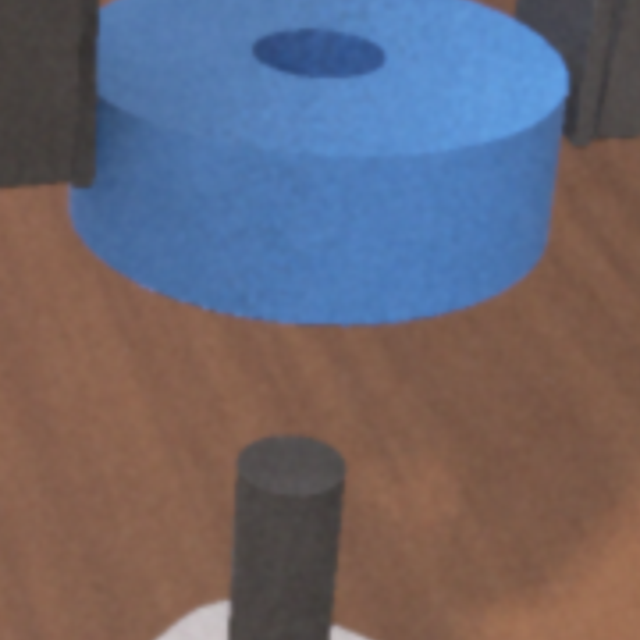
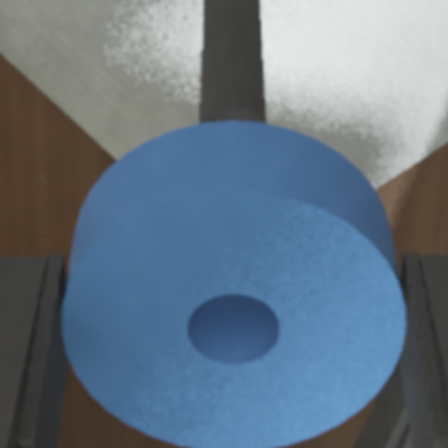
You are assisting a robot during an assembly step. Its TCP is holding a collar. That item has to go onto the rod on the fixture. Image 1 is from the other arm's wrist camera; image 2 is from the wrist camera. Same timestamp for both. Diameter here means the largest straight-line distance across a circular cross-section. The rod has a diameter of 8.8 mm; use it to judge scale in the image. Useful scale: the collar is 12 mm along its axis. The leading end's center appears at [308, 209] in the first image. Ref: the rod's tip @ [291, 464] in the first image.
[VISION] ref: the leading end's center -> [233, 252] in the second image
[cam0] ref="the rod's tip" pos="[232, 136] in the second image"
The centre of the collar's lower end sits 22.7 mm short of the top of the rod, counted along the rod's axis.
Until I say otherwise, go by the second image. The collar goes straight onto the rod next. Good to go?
Yes. It's lined up and straight, so slide it straight on.
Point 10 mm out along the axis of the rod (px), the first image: [299, 356]
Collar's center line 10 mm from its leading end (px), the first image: [317, 84]
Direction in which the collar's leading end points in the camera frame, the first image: [-0.04, 0.84, 0.54]
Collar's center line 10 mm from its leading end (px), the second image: [233, 313]
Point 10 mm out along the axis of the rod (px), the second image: [233, 183]
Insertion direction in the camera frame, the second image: [0.00, -0.49, 0.87]
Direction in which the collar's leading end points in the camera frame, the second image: [0.00, -0.49, 0.87]
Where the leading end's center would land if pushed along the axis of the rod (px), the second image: [232, 137]
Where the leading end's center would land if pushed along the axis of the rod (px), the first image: [291, 465]
